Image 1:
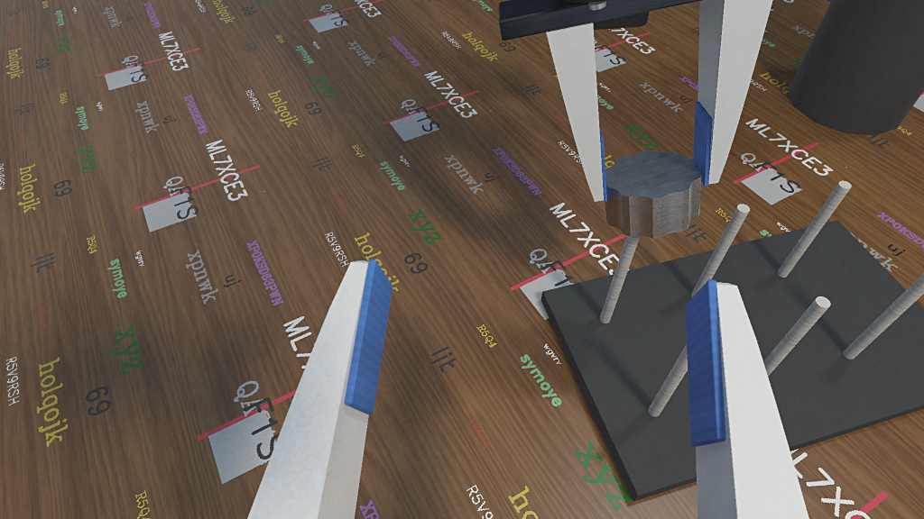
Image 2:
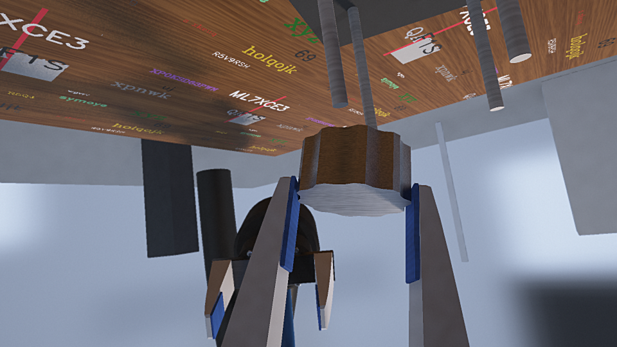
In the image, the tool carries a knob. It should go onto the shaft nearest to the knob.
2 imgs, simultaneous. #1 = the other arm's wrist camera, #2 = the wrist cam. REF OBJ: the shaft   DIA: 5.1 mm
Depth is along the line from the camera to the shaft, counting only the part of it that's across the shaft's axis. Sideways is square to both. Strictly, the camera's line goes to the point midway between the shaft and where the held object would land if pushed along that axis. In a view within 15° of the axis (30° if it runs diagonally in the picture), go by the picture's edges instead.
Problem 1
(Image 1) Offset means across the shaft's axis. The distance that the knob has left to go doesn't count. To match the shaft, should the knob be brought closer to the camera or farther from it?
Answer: Farther
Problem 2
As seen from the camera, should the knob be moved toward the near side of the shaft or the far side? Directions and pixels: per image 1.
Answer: far
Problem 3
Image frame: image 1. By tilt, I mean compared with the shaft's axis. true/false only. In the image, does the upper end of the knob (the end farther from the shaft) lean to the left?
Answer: true
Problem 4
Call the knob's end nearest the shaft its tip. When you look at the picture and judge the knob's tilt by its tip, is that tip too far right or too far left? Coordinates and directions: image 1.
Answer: The tip is too far right.
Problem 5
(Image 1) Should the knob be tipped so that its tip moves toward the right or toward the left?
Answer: Its tip should move toward the left.
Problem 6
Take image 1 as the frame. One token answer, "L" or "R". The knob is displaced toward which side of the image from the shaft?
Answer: R
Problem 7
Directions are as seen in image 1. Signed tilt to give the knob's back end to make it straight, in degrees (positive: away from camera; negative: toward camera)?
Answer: -8°
